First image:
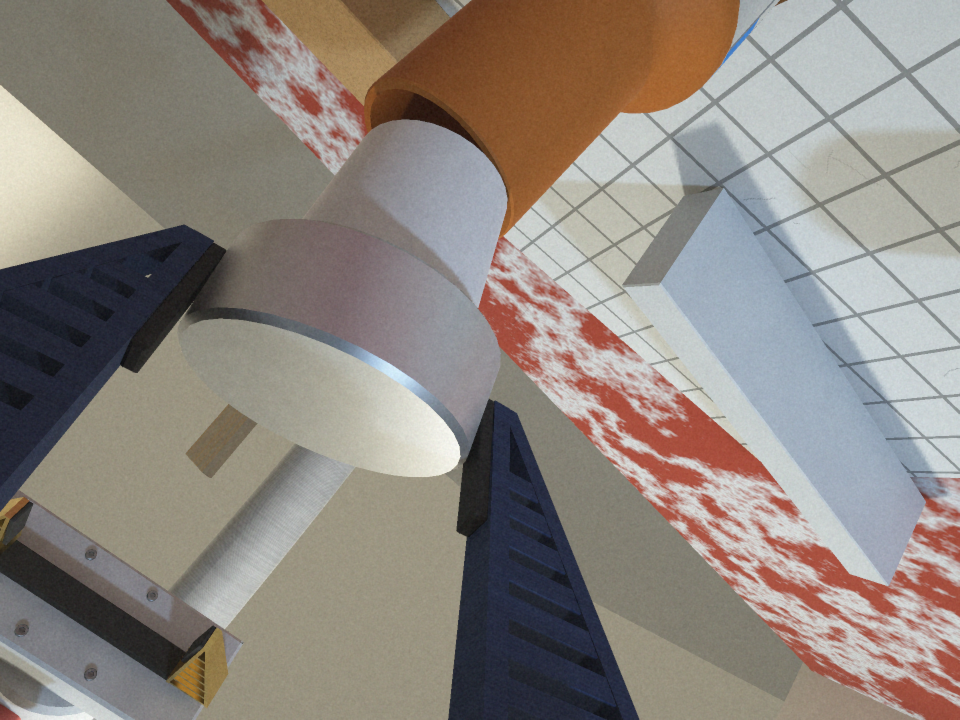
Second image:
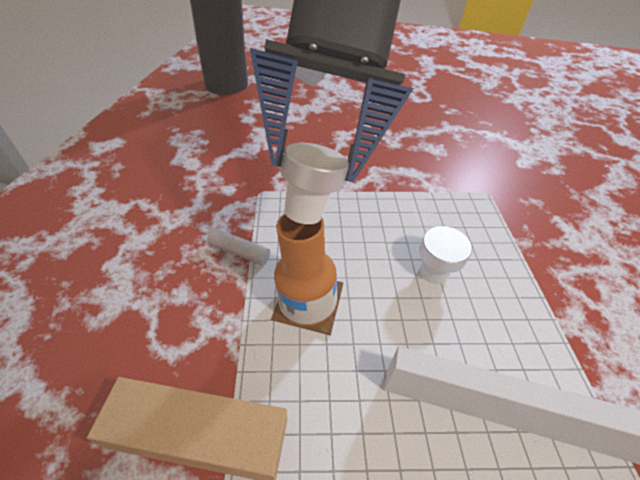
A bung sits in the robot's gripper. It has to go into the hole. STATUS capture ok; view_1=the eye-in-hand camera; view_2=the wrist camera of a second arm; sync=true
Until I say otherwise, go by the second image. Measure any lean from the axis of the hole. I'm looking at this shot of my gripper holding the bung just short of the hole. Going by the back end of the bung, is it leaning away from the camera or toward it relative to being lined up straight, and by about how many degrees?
Away from the camera, 11°
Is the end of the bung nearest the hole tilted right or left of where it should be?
left
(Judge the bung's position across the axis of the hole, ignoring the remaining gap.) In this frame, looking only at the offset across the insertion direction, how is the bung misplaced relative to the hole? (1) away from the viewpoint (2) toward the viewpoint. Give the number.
1
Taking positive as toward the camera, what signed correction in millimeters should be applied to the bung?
+5 mm
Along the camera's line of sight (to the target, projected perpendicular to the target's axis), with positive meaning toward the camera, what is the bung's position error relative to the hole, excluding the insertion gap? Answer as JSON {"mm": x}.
{"mm": -5}
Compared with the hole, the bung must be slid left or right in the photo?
Left
